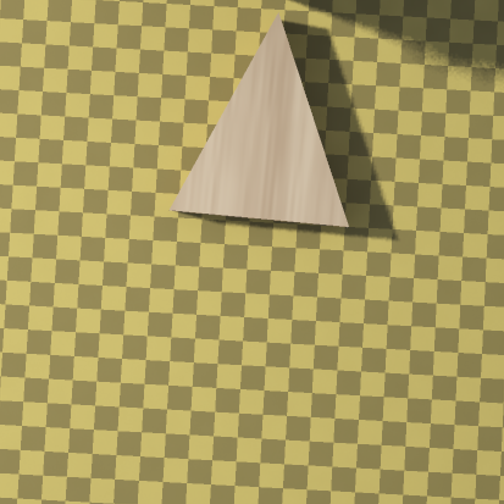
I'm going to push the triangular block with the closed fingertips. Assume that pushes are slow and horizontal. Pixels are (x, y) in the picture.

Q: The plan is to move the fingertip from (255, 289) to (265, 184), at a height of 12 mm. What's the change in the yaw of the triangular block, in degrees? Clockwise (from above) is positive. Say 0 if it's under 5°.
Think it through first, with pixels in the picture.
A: In the picture, it goes mostly up.
The center of mass is at (266, 150).
The push's line passes through the center of mass.
Pushing up, through the center of mass, slides it with almost no turn.
Answer: 0
